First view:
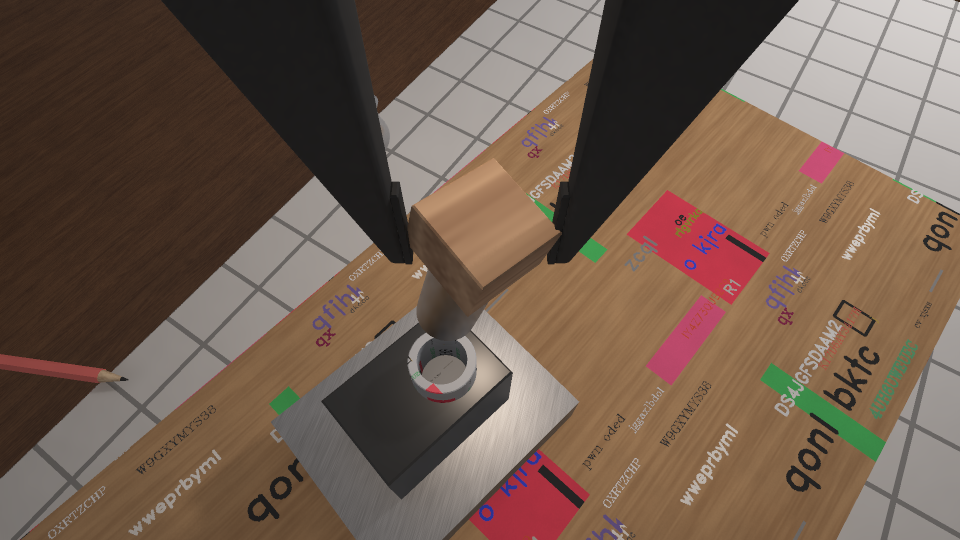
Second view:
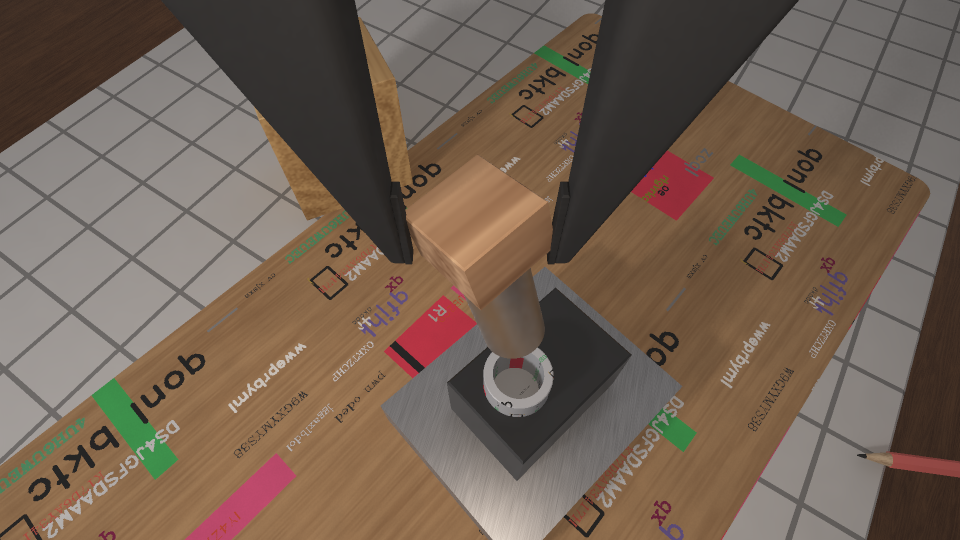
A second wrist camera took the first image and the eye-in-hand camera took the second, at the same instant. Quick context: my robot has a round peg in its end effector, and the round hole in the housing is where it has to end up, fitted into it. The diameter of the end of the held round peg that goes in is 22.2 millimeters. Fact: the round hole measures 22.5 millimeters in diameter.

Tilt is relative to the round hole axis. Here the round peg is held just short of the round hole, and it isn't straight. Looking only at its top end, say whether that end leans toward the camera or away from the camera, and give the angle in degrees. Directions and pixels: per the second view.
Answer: Away from the camera, 2°
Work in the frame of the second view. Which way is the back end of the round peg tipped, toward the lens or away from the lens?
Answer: Away from the lens
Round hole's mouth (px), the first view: (441, 359)
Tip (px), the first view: (446, 311)
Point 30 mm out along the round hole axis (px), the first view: (437, 333)
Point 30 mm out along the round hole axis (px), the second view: (523, 347)
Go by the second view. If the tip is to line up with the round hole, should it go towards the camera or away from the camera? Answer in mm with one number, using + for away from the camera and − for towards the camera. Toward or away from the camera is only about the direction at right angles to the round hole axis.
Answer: 1
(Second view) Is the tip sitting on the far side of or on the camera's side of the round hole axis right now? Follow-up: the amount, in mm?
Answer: 1 mm to the camera's side
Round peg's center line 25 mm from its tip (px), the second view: (501, 293)
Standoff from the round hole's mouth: 48 mm
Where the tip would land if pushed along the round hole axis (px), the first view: (452, 358)
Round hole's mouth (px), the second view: (518, 373)
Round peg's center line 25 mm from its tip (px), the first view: (458, 285)
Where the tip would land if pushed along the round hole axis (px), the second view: (507, 374)
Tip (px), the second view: (513, 330)
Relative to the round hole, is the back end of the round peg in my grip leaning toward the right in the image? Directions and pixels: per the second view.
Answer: No
